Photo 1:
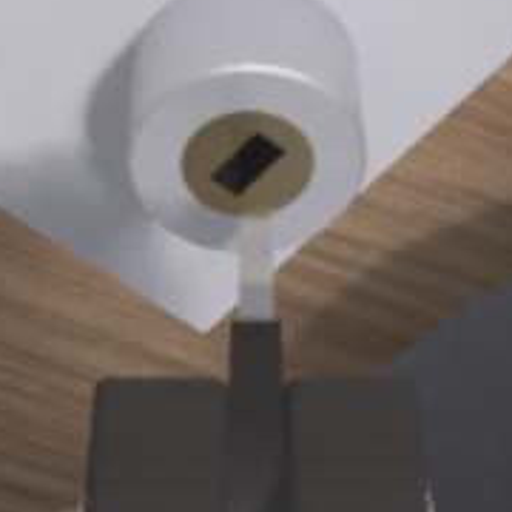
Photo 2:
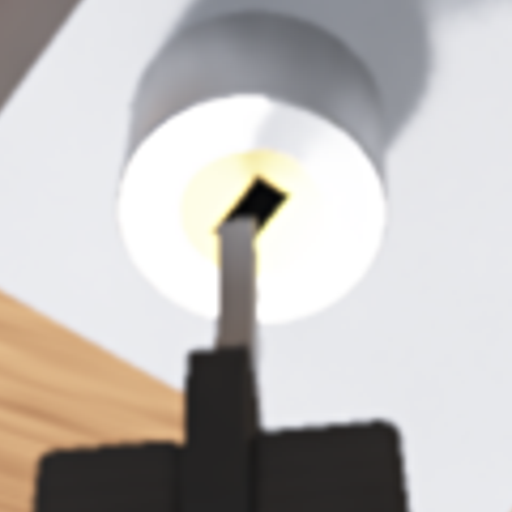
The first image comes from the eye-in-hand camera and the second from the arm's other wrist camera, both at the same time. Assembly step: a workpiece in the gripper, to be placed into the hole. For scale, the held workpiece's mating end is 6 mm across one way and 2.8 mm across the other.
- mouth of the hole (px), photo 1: x=247, y=164
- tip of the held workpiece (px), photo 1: x=255, y=215
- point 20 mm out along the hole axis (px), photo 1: x=254, y=316
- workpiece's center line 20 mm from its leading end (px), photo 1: x=255, y=364
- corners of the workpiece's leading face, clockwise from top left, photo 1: x=240, y=207, x=271, y=207, x=271, y=223, x=240, y=223
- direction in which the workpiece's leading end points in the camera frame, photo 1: [0.00, -0.49, 0.87]
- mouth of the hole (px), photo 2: x=251, y=213
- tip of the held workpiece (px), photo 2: x=239, y=229
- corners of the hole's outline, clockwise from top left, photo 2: x=256, y=172, x=294, y=194, x=246, y=253, x=209, y=232
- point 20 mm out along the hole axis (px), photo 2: x=242, y=363
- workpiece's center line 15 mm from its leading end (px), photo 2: x=239, y=353
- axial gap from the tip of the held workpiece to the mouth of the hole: 5 mm
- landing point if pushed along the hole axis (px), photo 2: x=241, y=195
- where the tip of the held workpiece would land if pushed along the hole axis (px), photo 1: x=254, y=179
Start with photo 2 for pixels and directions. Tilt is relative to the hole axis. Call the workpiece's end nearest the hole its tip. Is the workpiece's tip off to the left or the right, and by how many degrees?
The left, 2°
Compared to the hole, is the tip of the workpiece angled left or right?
Left.
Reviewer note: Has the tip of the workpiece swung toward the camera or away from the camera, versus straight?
The tip has swung 3° toward the camera.
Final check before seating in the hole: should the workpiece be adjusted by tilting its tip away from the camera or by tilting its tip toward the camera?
It should be adjusted by tilting its tip 3° away from the camera.
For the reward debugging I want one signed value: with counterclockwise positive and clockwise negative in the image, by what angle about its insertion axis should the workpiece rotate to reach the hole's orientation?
-41°
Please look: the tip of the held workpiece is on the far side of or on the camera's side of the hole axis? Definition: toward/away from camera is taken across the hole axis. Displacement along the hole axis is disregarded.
camera's side
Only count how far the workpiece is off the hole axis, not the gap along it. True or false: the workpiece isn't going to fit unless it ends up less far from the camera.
False
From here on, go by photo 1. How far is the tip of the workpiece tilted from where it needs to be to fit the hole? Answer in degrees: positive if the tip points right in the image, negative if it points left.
+2°
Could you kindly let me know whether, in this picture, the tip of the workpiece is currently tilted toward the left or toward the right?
The tip is tilted toward the right.
